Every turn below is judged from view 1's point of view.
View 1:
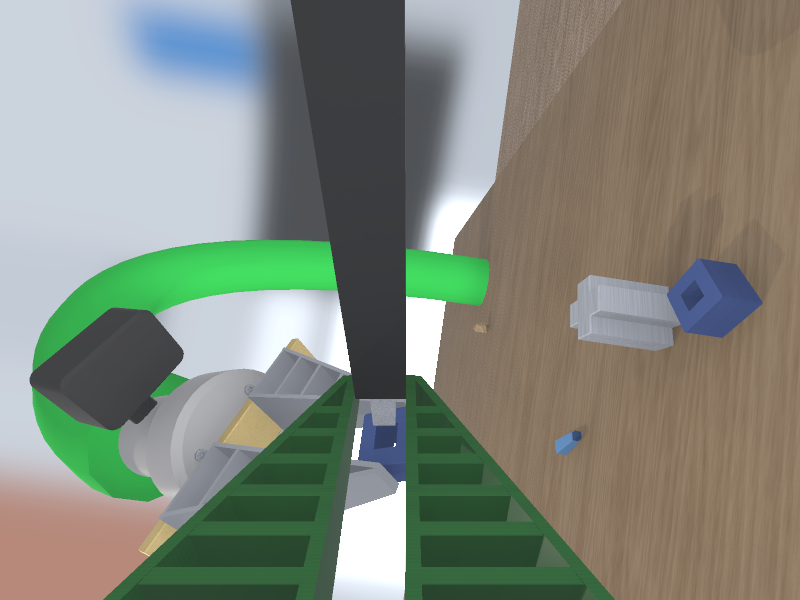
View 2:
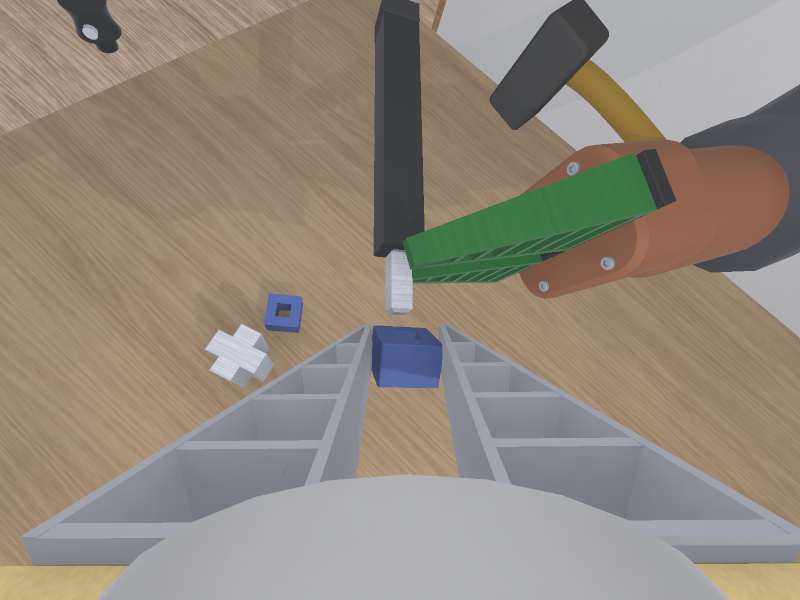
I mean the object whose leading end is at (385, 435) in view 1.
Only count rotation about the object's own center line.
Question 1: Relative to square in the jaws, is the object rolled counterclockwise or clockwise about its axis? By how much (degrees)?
counterclockwise, 14 degrees
